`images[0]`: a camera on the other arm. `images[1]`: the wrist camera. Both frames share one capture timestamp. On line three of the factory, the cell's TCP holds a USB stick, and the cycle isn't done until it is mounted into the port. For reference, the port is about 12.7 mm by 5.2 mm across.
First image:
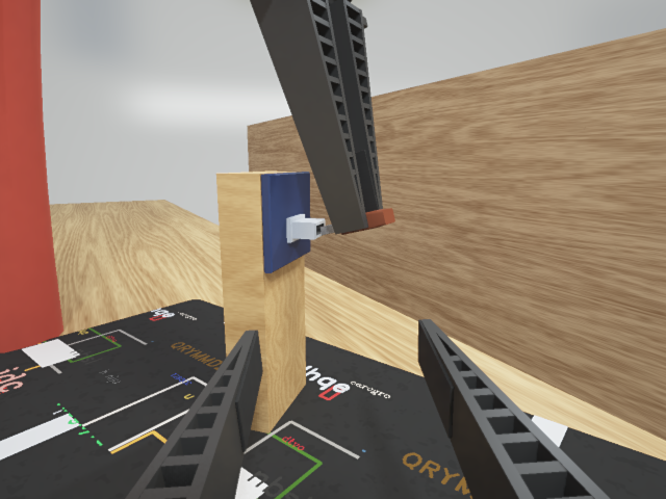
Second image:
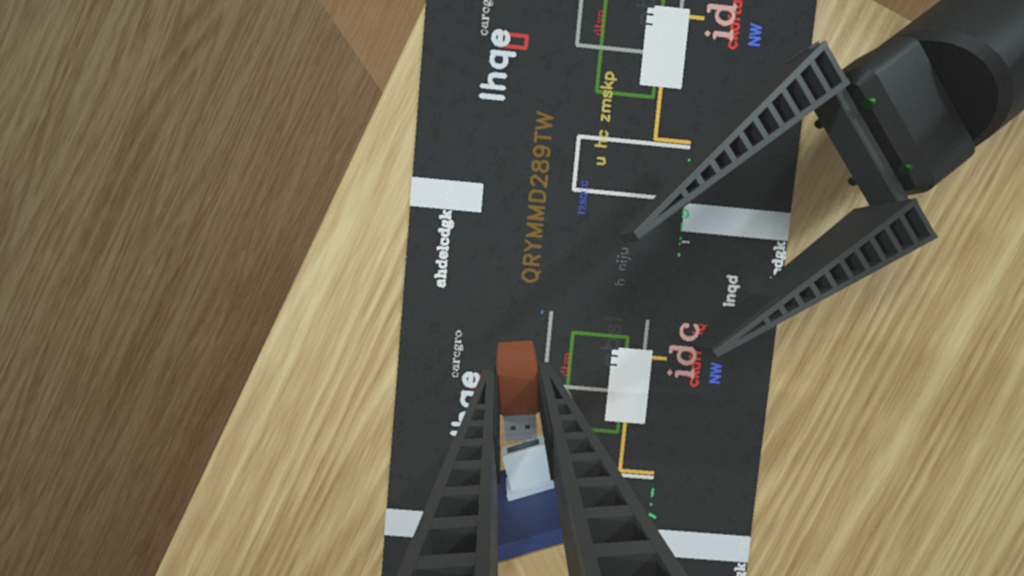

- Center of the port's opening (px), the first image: [320, 229]
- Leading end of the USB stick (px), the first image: [326, 229]
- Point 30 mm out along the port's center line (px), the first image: [374, 231]
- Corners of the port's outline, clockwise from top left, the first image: [316, 225], [324, 222], [324, 231], [316, 235]
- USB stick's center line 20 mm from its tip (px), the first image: [358, 222]
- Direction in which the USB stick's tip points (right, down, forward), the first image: [-0.83, 0.15, 0.54]
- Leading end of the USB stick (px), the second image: [520, 436]
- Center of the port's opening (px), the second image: [523, 445]
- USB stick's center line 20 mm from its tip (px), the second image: [518, 389]
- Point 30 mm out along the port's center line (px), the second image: [500, 370]
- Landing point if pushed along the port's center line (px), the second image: [523, 445]
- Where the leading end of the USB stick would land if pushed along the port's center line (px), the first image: [320, 229]
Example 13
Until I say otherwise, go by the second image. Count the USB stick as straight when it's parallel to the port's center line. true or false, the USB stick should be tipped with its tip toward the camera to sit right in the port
true
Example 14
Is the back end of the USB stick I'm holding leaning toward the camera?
Yes.
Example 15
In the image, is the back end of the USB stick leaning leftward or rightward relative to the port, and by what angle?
Rightward, 11.3°
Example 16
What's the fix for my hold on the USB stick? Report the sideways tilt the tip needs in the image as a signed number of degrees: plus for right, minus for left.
11.3°
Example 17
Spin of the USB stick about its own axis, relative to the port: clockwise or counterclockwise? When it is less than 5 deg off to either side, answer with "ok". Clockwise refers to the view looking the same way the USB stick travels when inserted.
ok
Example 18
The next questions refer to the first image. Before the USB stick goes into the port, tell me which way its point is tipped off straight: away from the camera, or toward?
Away
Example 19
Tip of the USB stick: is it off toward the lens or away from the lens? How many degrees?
Away from the lens, 15.2°
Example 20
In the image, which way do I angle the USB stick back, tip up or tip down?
Tip up
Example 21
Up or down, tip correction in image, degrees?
Up 12.7°
